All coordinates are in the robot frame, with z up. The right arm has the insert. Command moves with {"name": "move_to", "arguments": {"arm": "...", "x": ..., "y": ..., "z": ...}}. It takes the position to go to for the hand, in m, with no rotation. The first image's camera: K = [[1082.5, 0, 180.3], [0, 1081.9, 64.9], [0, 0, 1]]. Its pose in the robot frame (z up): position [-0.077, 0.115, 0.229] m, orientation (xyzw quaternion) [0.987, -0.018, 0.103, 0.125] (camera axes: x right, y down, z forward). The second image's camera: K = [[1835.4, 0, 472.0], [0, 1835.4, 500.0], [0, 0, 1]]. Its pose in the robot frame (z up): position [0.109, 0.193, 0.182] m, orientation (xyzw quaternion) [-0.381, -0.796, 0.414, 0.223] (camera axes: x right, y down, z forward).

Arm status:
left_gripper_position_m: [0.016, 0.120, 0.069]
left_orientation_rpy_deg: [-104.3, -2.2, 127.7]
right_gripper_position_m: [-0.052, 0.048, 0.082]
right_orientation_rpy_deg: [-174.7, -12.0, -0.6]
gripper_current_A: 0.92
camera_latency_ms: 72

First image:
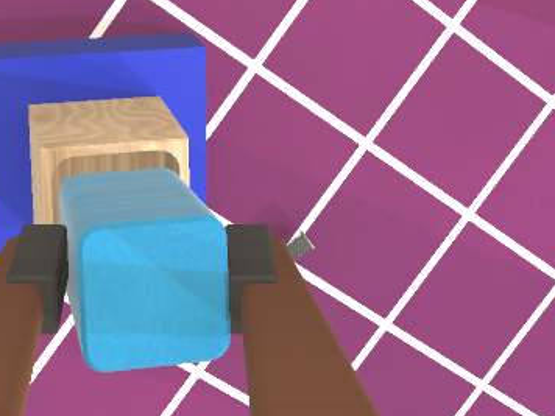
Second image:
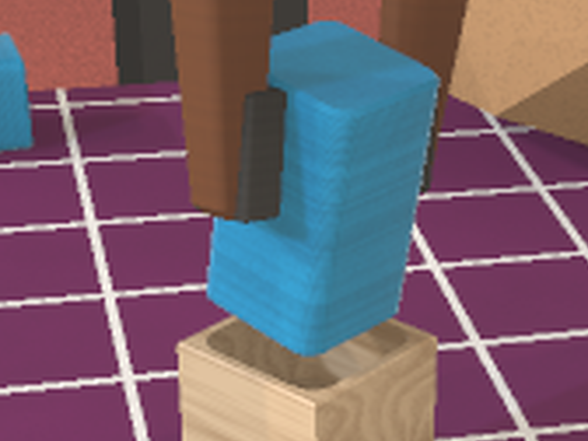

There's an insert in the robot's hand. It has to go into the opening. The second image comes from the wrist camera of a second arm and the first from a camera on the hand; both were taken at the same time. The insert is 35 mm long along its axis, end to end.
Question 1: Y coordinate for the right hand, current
0.048 m

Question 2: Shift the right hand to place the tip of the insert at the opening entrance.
{"name": "move_to", "arguments": {"arm": "right", "x": -0.052, "y": 0.049, "z": 0.077}}

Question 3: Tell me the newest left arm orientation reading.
[-104.3, -2.2, 127.7]

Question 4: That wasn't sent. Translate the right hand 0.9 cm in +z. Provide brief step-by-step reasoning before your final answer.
Now at [-0.052, 0.048, 0.082]
Move by [0.000, 0.000, 0.009]
x: -0.052 + 0.000 = -0.052
y: 0.048 + 0.000 = 0.048
z: 0.082 + 0.009 = 0.091
Answer: {"name": "move_to", "arguments": {"arm": "right", "x": -0.052, "y": 0.048, "z": 0.091}}
